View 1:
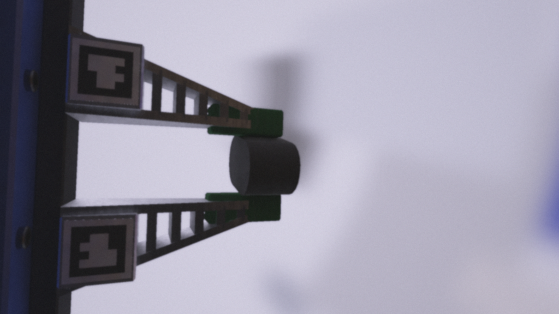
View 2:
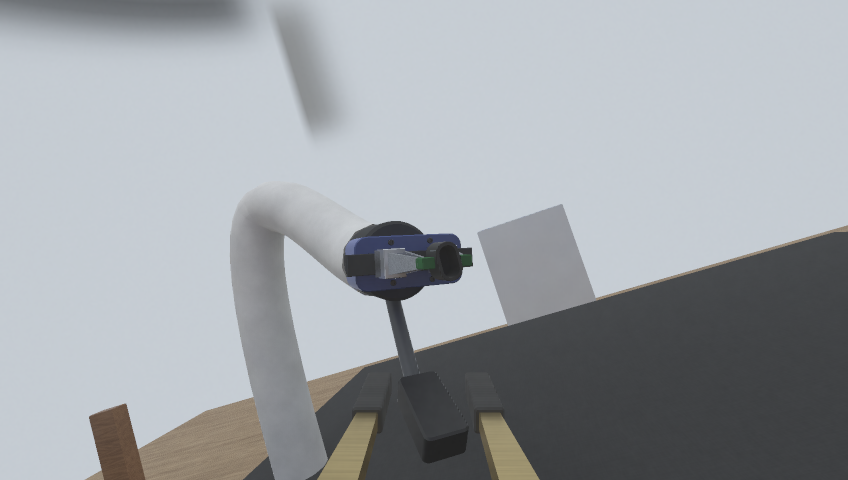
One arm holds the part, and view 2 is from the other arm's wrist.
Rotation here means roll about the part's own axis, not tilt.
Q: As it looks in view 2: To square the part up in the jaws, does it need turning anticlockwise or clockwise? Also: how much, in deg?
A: 12.7° clockwise
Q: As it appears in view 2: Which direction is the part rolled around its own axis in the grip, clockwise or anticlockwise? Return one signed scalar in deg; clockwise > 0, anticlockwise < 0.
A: -12.7
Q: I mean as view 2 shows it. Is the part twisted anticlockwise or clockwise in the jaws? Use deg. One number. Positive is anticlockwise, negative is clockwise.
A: 12.7
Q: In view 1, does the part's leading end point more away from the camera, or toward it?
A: Away
